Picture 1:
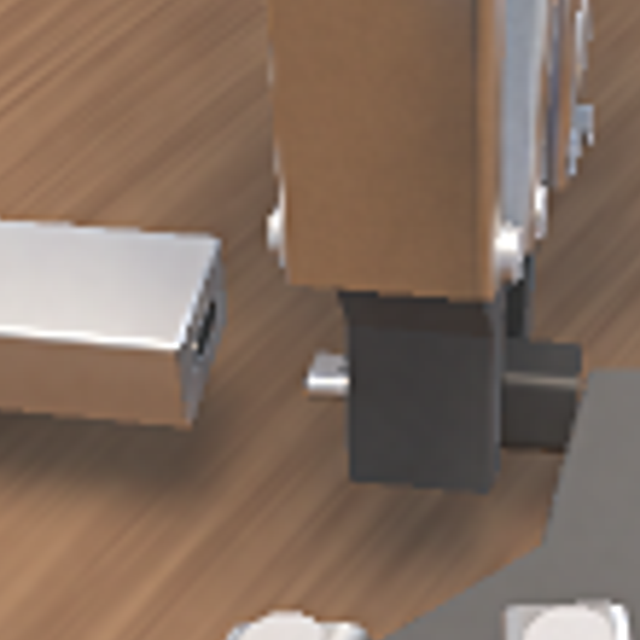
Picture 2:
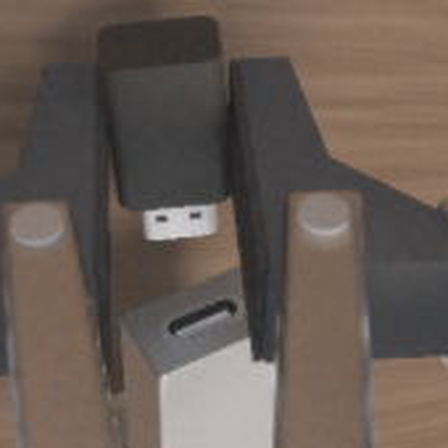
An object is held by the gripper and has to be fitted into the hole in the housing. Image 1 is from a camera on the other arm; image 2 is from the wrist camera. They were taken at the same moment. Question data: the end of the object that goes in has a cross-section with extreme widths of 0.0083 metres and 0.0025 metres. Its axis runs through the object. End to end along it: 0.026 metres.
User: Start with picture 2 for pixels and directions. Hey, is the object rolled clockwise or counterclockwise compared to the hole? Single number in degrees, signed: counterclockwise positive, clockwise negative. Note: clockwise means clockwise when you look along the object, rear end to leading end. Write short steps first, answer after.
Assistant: Across its leading end, its midline runs from x=143, y=234 to x=217, y=227
Matched to the hole, that would run from x=147, y=245 to x=212, y=216
So it's rolled about 25° clockwise
Final answer: -25

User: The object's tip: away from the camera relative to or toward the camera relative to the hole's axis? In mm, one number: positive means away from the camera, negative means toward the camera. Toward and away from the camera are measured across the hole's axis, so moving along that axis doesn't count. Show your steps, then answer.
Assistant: Picture 2: leading end at x=180, y=231, hole at x=203, y=318
Picture 1: leading end at x=311, y=374, hole at x=205, y=331
Let g be the gap along the axis, d the offset away from picture 2's camera, and s the offset to the right in picture 2
s ≈ -2.4 mm
In picture 2 it looks 9.4 mm out along the axis: 0.65 g + 0.76 d + 0.01 s = 9.4
In picture 1 it looks 10.5 mm out along the axis: 0.97 g + 0.06 d - 0.24 s = 10.5
Solving: g = 10.0 mm, d = 3.9 mm
Final answer: +3.9

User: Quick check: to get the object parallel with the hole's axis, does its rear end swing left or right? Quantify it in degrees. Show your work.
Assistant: Leading end at x=180, y=231
20 mm back along its center line: x=164, y=88
If it were straight, that would be at x=177, y=90
The difference has a component of 13.6 px left
At about 9.9 px/mm, that's 13.6 / 9.9 = 1.4 mm
Its rear end leans asin(1.4 / 20) = 4° that way, so its leading end points right
Final answer: Right, 4°
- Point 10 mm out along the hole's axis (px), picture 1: x=306, y=341
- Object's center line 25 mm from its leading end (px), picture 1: x=569, y=398
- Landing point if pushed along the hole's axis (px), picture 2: x=181, y=292
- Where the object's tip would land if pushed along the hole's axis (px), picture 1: x=210, y=365

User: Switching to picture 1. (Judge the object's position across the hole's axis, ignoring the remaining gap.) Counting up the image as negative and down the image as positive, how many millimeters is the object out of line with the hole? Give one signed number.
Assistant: +3.1 mm

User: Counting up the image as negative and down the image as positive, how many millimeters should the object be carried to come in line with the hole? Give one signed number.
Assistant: -3.1 mm

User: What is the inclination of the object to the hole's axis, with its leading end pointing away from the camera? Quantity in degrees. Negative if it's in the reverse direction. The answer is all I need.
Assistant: -4

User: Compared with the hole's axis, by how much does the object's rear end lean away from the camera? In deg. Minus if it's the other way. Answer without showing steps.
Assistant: +4
